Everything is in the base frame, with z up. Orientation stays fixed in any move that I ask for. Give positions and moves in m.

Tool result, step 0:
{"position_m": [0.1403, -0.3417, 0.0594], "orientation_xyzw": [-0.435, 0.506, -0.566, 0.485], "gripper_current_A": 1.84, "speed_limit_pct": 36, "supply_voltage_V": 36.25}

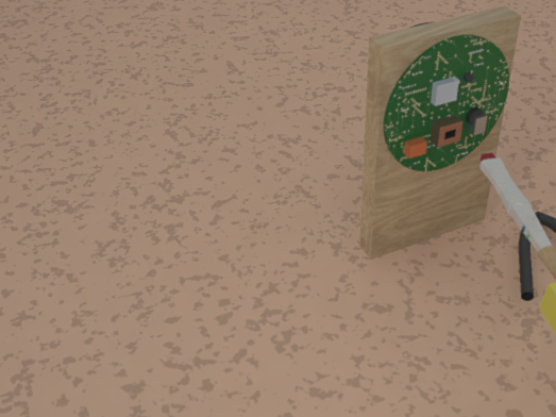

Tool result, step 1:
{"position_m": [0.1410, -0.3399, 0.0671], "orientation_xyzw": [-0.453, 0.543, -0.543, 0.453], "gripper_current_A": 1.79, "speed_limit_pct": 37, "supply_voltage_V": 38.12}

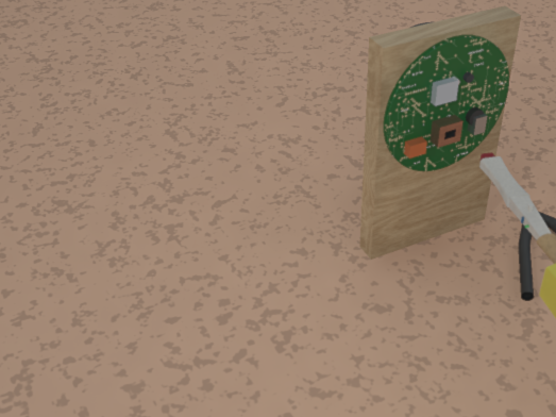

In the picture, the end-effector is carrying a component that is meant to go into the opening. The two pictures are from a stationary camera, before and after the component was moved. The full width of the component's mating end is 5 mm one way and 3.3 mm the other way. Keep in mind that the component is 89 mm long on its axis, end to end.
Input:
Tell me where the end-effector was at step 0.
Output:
[0.1403, -0.3417, 0.0594]
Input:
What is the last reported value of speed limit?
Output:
37%
